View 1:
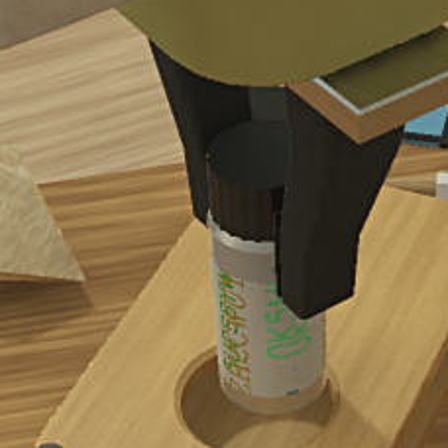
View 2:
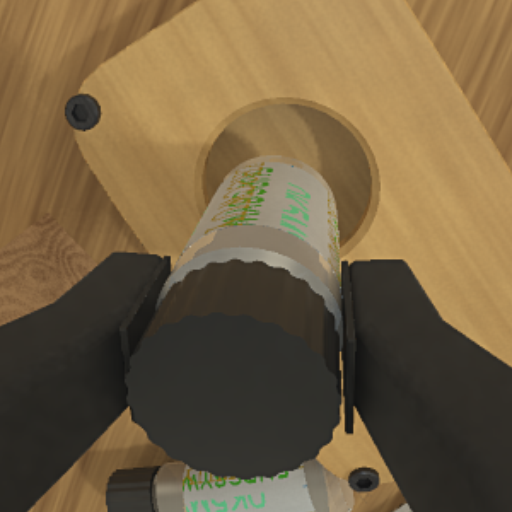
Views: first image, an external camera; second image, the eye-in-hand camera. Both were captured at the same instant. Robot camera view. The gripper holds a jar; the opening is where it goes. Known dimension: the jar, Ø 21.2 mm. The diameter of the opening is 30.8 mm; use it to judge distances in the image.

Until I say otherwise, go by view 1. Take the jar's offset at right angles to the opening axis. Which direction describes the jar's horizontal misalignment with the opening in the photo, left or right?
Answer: Right
